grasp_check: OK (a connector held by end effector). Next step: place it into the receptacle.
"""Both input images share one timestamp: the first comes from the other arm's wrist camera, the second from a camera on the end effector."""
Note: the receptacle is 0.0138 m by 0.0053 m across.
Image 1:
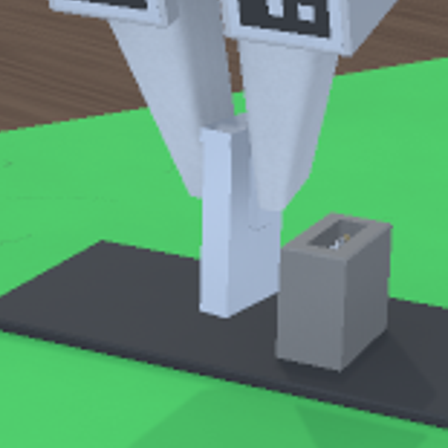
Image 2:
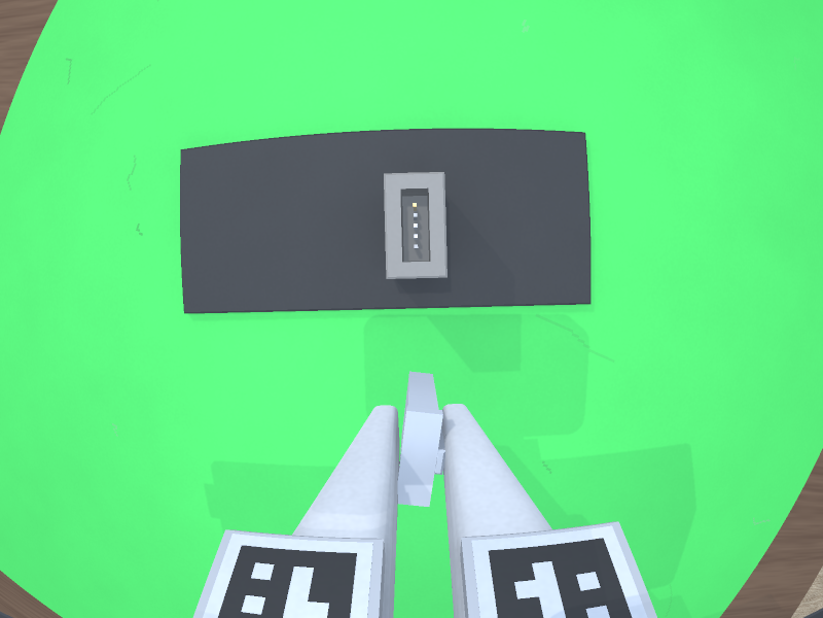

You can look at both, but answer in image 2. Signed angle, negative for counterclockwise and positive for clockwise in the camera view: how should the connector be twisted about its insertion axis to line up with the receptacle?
-8°
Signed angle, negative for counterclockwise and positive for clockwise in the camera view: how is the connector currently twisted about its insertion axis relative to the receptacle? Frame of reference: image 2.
8°
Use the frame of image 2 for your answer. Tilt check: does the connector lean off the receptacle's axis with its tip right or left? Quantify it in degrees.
0°
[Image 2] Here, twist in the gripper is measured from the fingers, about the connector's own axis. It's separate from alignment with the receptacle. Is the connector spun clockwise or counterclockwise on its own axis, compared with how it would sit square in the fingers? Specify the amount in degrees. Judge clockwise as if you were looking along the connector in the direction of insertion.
8° clockwise
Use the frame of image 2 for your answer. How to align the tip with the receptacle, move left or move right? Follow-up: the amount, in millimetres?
0.4 mm left
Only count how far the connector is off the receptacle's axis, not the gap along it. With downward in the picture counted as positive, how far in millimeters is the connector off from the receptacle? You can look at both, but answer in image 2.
+34.4 mm
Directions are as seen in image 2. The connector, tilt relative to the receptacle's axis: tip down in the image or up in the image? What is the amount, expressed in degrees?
1° down
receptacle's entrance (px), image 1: [337, 234]
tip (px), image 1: [239, 302]
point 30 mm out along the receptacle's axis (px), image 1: [346, 54]
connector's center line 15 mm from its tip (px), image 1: [243, 203]
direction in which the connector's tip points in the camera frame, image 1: [-0.09, 0.93, 0.35]
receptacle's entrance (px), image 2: [415, 224]
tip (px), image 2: [417, 404]
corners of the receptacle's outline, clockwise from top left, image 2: [400, 188], [428, 188], [430, 261], [402, 262]
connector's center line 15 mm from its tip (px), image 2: [417, 431]
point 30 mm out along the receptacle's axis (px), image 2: [414, 208]
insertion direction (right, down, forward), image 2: [0.02, -0.11, 0.99]
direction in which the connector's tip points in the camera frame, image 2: [0.01, -0.09, 1.00]
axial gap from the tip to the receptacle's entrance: 0.3 mm
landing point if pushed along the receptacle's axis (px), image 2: [417, 403]
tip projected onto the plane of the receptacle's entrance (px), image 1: [239, 304]
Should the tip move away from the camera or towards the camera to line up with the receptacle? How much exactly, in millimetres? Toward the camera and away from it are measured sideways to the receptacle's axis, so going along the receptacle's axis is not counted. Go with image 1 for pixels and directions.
31.2 mm away
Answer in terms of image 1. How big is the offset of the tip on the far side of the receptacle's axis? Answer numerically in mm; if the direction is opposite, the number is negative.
-31.2
